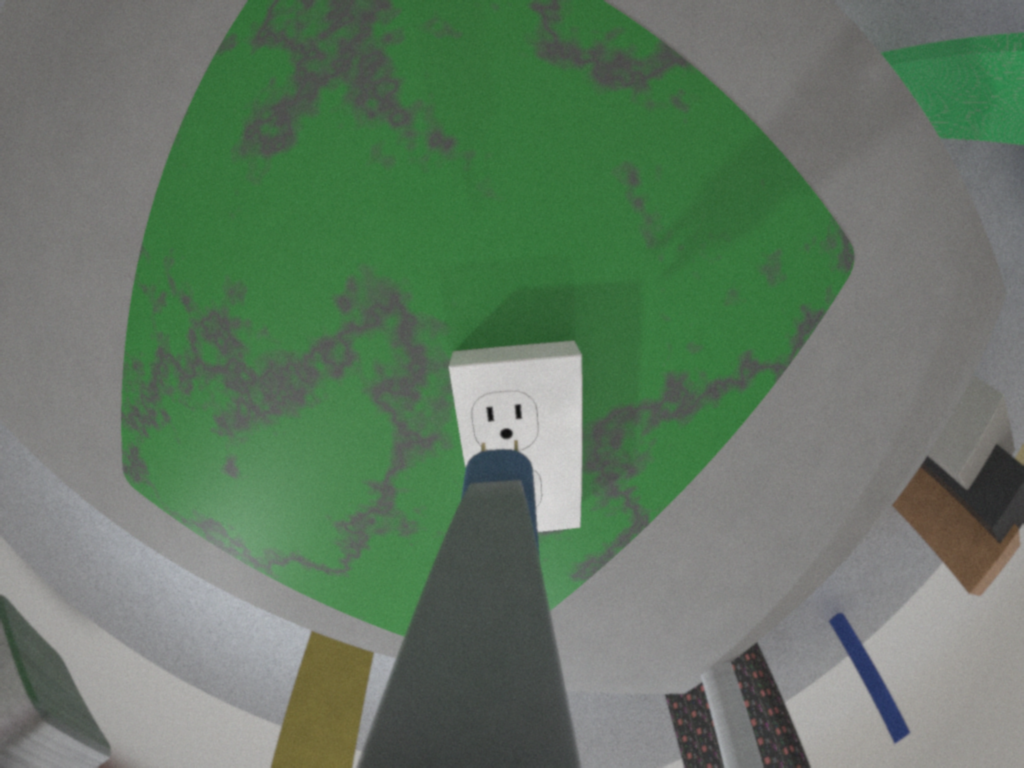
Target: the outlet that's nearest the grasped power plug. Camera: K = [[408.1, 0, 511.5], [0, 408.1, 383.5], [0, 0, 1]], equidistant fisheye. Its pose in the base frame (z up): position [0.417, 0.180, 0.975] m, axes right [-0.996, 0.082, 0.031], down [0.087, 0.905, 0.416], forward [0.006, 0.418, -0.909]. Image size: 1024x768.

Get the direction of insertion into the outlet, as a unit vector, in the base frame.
[0.00, 0.00, -1.00]

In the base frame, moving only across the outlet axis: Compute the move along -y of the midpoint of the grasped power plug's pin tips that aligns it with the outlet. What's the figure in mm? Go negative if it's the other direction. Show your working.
Move right ≈ 1.8 mm, along [-1.00, 0.07, 0.00]
Move to the far side ≈ -1.1 mm, along [0.07, 1.00, 0.00]
y: 1.8 × 0.07 + -1.1 × 1.0 = -1.0 mm
=> 1.0

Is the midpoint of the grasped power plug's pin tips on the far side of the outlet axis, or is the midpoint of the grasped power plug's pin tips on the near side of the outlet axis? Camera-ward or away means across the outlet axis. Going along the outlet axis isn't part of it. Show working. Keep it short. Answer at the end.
Tip at (501, 457), outlet at (505, 422)
Gap along the axis ≈ 26.0 mm
Pushed straight in, it lands at (501, 424)
Its miss has a component of 2.0 px to the far side
Scale that way ≈ 1.89 px/mm
Offset = 2.0 / 1.89 = 1.1 mm
=> Far side

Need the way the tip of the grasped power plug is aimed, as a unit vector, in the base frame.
[-0.03, -0.03, -1.00]

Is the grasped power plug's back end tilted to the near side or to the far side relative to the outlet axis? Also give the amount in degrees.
2° to the far side

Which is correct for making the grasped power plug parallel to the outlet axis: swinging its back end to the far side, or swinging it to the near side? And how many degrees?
2° to the near side

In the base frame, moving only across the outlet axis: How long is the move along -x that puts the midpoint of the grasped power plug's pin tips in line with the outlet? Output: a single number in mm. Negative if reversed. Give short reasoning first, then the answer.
Move right ≈ 1.8 mm, along [-1.00, 0.07, 0.00]
Move to the far side ≈ -1.1 mm, along [0.07, 1.00, 0.00]
x: 1.8 × -1.0 + -1.1 × 0.07 = -1.9 mm
=> 1.9
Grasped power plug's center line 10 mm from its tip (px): (501, 473)
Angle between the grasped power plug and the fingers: 0°
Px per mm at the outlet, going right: 2.2
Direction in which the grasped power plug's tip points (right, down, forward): [0.00, -0.44, 0.90]
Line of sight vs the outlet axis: 30°
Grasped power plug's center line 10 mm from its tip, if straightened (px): (502, 472)
